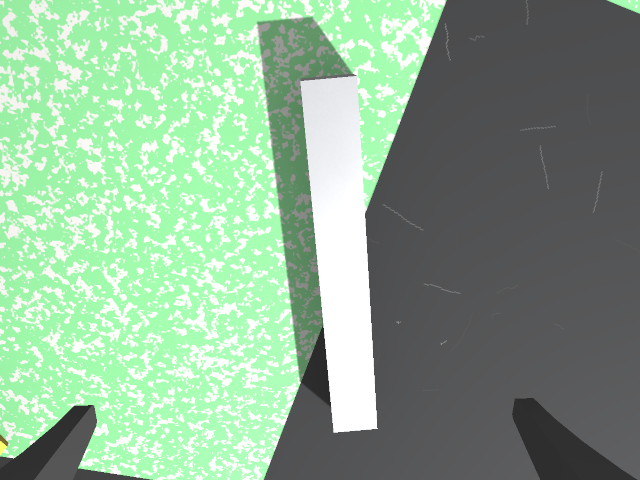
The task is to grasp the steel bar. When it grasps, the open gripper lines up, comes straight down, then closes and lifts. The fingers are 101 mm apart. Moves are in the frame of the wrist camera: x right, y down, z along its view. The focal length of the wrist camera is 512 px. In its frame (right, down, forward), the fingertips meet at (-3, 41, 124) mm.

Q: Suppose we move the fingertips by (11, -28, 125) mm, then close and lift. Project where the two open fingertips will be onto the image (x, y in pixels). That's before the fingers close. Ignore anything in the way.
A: (232, 266) and (439, 265)

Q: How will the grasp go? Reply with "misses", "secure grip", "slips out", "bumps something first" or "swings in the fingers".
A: secure grip

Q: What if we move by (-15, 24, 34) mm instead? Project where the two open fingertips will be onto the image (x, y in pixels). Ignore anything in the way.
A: (93, 454) and (422, 448)

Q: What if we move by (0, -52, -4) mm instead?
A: (89, 194) and (518, 192)
